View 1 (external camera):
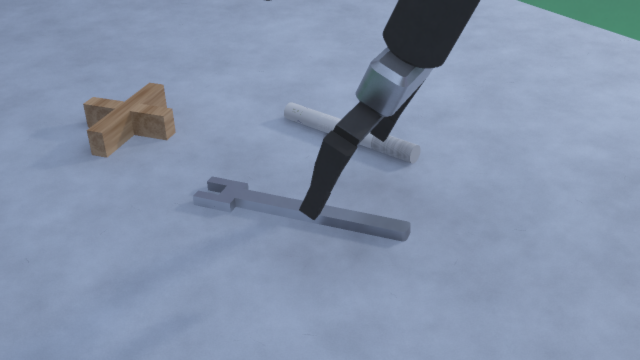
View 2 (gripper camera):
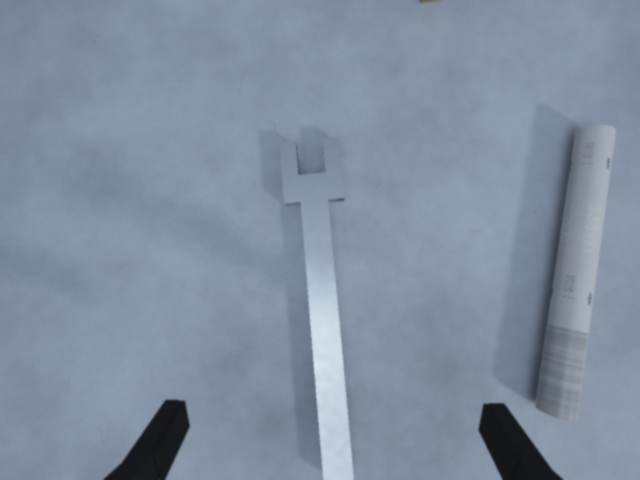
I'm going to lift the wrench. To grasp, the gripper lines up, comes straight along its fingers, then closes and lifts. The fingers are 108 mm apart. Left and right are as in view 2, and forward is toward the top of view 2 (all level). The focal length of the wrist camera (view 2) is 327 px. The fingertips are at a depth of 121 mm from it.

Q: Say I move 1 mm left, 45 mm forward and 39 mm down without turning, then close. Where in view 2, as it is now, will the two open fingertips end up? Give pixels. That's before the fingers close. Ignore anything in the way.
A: (222, 287) and (437, 287)

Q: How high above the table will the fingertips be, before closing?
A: 7 mm

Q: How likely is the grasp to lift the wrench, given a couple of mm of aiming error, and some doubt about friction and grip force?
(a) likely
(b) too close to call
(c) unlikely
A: a
